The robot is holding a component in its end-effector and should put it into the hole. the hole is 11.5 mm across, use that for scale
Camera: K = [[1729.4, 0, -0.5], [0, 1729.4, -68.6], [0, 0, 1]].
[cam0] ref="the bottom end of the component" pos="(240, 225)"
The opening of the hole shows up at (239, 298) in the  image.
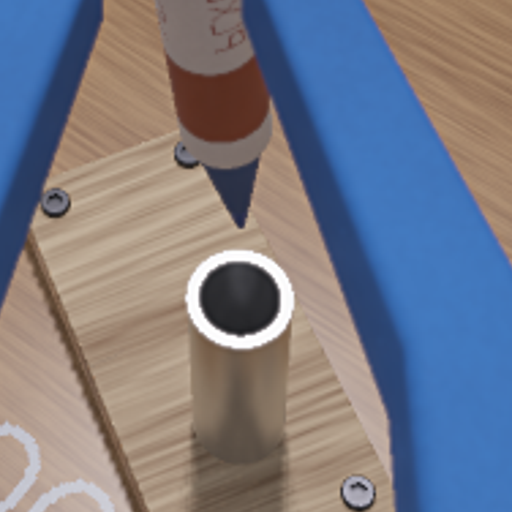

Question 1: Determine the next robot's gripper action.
Swing the component's top 4 deg to the right, pivoting on its bottom. Then push it straight in.
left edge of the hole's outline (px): (197, 296)
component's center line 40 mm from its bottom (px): (214, 51)
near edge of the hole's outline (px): (239, 337)
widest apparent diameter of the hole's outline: 85 px
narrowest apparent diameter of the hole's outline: 76 px
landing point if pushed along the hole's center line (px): (240, 299)
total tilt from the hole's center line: 4 deg
